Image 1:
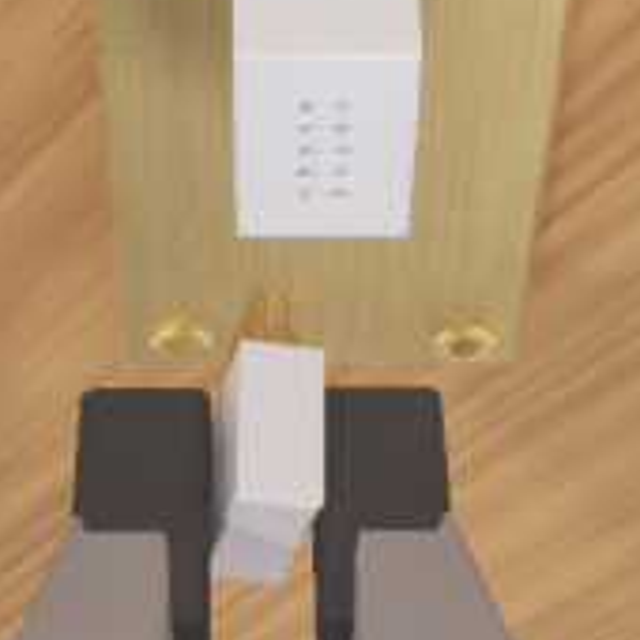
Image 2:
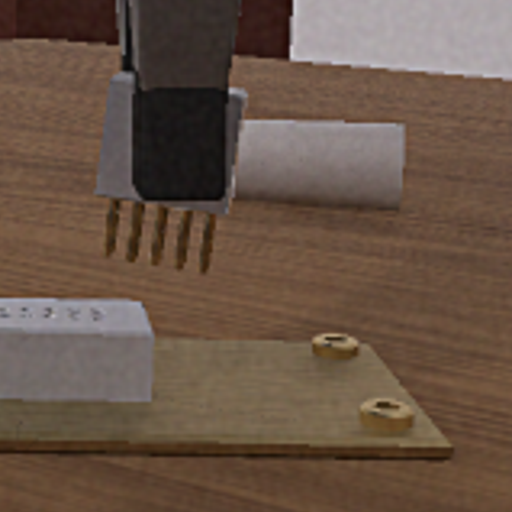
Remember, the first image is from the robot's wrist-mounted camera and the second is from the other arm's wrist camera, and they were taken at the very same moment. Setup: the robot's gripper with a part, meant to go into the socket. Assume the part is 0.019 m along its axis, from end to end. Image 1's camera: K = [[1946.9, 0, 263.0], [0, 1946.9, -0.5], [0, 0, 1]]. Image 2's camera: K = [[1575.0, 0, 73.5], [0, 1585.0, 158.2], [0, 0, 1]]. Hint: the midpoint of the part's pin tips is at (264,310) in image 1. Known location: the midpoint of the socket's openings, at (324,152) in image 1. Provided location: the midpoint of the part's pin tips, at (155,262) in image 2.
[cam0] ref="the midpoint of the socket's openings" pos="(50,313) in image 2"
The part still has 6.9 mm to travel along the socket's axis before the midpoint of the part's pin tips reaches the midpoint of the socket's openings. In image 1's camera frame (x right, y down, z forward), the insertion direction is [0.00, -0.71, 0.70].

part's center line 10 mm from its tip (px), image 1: (261,429)
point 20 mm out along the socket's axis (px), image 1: (331,376)
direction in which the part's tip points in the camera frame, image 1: [0.02, -0.77, 0.64]
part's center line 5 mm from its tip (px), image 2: (161,215)
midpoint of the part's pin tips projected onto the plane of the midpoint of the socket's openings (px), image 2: (153,326)
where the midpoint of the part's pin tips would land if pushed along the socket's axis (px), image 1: (264,239)
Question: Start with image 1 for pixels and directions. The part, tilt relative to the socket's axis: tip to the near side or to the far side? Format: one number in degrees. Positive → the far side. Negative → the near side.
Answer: -5
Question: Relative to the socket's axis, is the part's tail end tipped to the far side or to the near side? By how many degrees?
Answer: 5° to the far side
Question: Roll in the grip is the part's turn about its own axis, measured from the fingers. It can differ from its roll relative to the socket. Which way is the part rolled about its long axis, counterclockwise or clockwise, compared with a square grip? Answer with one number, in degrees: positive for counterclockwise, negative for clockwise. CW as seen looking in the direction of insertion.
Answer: -12
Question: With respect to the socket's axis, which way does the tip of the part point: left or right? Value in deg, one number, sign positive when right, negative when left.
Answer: 1
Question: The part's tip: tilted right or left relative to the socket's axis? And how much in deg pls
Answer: 1° right
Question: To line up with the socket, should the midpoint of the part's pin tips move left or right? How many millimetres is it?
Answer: 4.8 mm right
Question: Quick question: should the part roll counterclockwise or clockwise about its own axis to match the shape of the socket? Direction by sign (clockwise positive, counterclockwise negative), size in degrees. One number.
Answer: -12
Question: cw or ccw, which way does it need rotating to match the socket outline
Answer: ccw
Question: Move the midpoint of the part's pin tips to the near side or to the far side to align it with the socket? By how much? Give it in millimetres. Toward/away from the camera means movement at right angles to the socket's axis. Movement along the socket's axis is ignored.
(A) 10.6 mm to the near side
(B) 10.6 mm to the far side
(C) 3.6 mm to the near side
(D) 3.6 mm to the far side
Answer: A
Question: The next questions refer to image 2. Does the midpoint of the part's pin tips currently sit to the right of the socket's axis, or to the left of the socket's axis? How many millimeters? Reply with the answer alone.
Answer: 11.0 mm right
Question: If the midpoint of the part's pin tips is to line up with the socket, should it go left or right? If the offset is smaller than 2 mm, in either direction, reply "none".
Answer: left
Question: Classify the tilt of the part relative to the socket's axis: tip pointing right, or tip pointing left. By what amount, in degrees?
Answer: 5° left
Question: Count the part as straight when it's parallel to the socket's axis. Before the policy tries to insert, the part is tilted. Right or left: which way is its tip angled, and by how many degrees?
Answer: Left, 5 degrees
